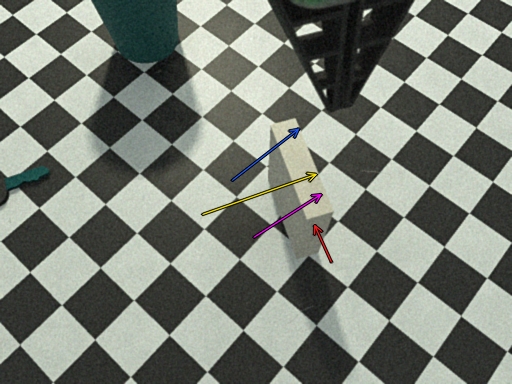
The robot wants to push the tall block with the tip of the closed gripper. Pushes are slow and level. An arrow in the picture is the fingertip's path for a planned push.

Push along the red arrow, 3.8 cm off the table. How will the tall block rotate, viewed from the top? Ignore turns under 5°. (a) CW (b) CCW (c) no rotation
c

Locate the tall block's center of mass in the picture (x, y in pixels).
(296, 193)
